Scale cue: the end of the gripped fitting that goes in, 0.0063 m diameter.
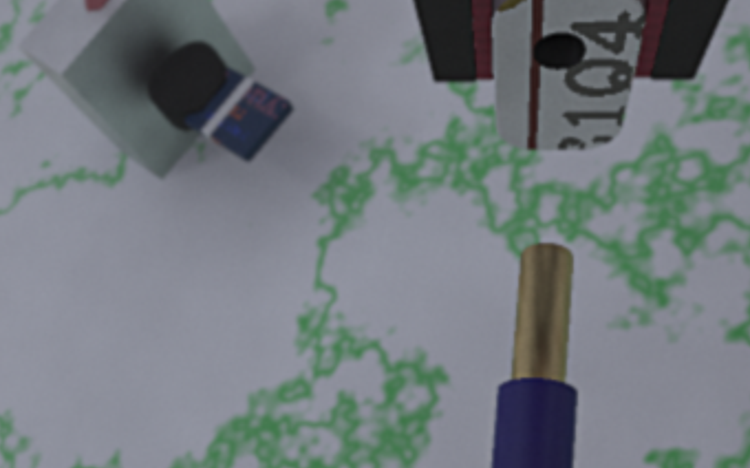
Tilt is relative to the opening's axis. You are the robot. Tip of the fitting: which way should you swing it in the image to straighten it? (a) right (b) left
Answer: b
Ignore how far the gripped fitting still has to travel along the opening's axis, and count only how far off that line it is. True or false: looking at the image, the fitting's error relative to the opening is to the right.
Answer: False
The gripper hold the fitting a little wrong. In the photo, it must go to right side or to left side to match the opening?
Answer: Right side
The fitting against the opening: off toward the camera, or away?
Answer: away
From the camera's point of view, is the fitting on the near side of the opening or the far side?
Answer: The far side.
